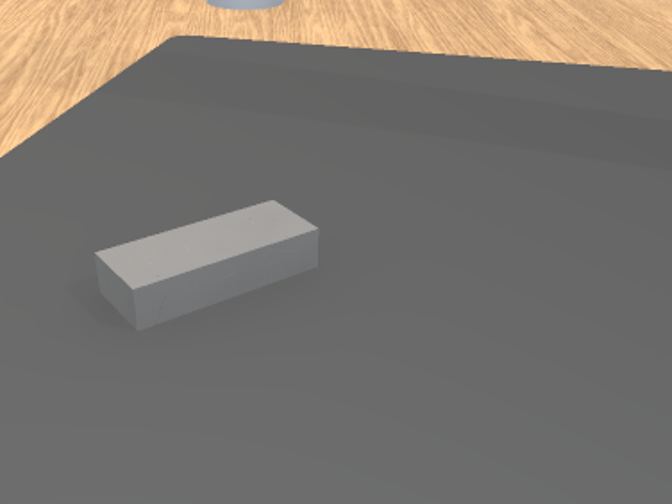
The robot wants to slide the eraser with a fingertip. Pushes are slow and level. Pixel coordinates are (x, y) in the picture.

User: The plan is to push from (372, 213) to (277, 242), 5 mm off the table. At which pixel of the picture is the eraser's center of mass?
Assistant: (211, 260)

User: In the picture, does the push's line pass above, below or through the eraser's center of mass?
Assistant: Through it

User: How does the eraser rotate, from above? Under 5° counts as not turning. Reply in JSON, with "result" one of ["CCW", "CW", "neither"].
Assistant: {"result": "neither"}
